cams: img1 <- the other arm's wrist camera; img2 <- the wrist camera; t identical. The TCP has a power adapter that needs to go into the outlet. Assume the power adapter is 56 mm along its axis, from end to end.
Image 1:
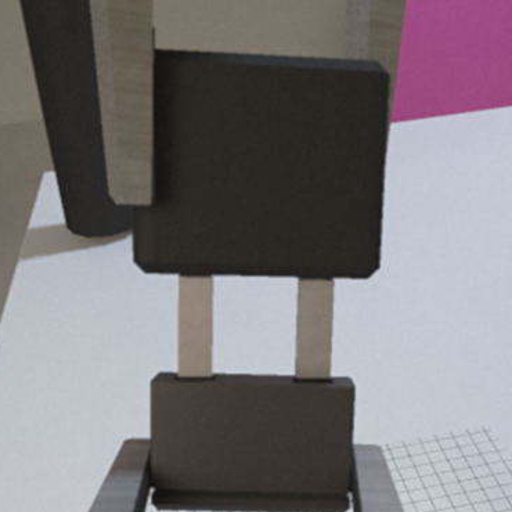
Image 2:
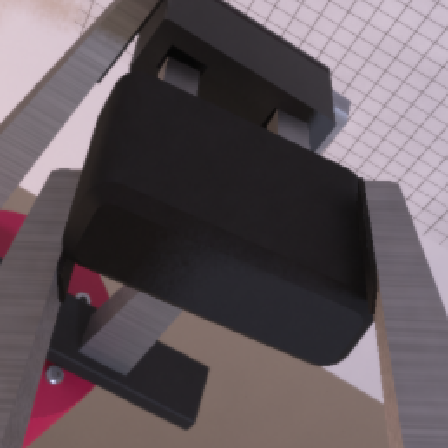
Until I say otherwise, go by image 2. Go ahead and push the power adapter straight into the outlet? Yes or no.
No. Twist the power adapter 6° clockwise, as seen from its back end. Then guide it straight in.
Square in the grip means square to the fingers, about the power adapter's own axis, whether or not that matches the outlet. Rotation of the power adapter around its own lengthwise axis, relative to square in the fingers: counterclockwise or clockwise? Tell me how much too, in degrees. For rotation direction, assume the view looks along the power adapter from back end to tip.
Clockwise, 26°
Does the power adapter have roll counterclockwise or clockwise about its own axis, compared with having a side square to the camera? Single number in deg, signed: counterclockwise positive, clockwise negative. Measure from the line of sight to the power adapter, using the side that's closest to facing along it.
-24
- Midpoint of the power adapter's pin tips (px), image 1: (254, 378)
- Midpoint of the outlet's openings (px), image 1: (254, 379)
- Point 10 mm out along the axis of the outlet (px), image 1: (255, 325)
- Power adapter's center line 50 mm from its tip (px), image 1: (260, 95)
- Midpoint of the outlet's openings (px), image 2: (233, 98)
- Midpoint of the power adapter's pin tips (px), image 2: (234, 97)
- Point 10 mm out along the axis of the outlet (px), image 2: (231, 124)
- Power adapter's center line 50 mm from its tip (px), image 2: (222, 262)
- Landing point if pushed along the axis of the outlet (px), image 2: (234, 97)
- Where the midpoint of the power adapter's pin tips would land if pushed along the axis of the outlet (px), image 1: (254, 378)
